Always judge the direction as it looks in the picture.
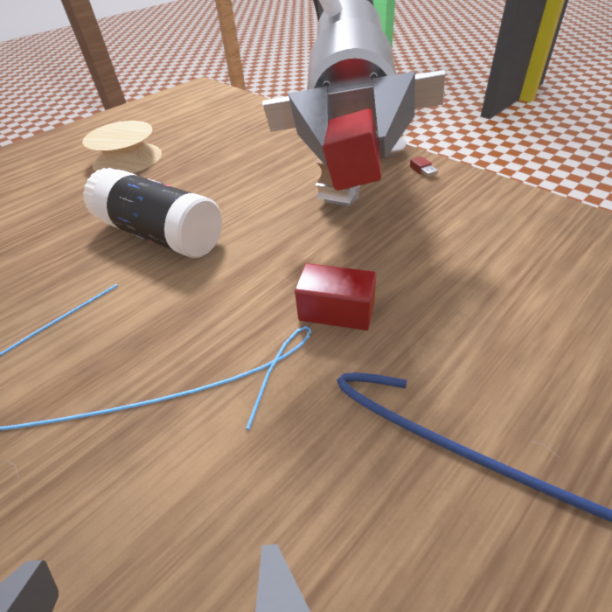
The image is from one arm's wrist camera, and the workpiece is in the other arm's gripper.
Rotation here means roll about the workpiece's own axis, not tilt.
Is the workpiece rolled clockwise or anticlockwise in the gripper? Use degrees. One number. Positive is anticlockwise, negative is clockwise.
+7

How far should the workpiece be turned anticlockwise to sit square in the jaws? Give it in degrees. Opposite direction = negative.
-7
